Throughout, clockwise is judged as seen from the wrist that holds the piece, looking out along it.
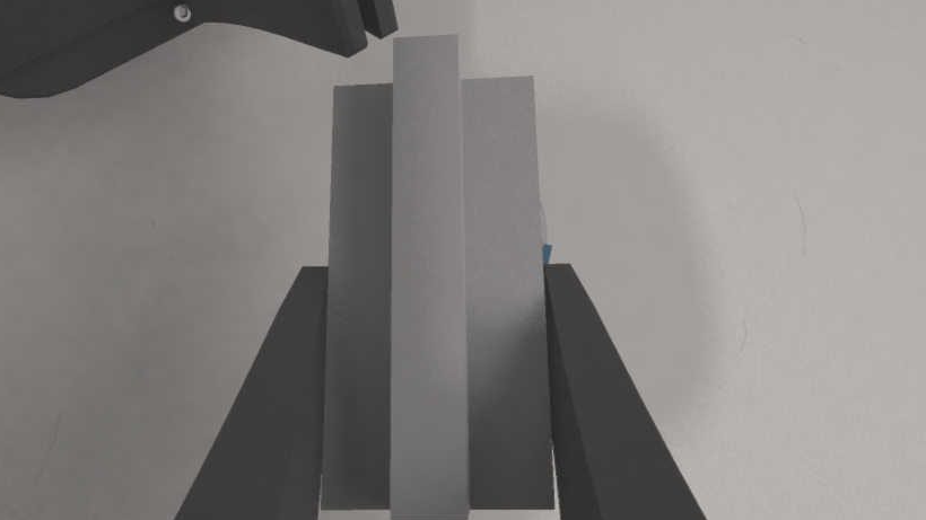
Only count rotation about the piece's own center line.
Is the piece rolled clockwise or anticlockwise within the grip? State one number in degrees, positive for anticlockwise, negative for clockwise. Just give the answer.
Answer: 4
